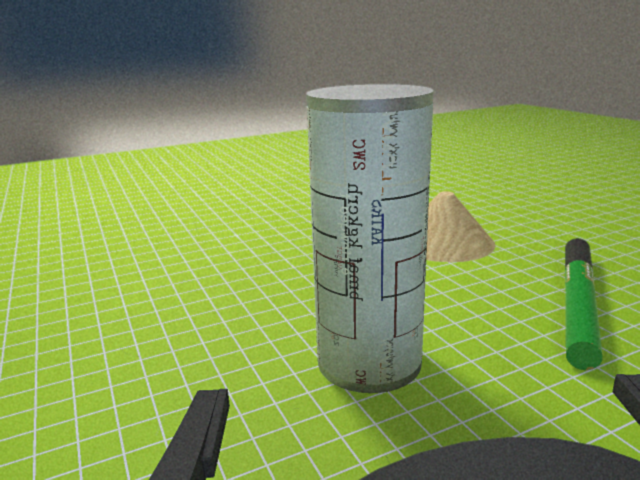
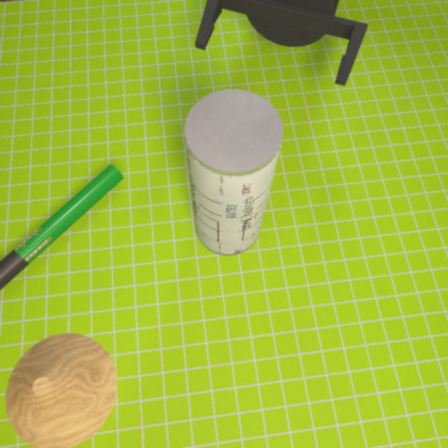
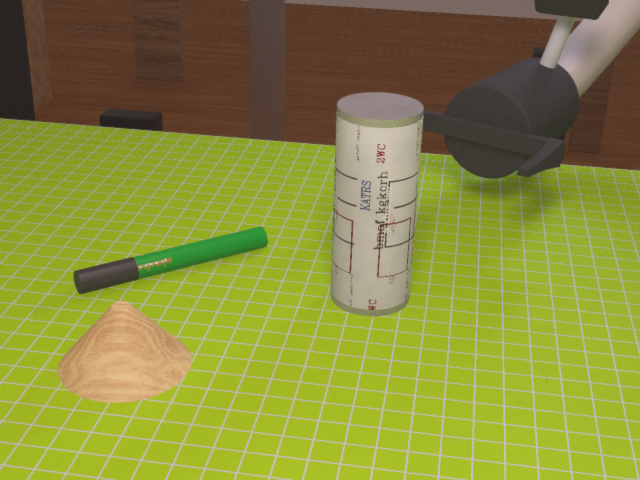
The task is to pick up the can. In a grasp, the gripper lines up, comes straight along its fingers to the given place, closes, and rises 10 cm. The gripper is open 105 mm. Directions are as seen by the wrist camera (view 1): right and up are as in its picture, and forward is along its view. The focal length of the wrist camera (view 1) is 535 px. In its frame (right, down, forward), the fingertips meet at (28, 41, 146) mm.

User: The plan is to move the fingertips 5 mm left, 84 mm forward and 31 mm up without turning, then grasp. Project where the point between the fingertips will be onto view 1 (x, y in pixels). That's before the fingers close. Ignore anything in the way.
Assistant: (373, 262)

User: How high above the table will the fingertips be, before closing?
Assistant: 65 mm

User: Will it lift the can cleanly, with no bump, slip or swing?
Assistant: No

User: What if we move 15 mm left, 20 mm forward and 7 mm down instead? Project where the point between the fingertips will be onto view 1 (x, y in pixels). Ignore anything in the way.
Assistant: (359, 394)

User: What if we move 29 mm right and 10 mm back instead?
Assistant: (541, 400)

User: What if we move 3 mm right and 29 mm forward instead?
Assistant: (412, 364)

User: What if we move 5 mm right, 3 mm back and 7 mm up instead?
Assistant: (442, 366)
